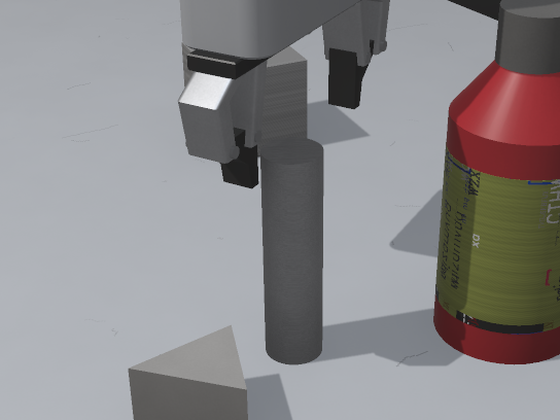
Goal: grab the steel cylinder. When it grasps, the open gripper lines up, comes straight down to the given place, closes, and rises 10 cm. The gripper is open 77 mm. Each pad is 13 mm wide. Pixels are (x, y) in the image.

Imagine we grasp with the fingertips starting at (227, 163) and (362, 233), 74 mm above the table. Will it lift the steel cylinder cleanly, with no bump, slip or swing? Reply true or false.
true
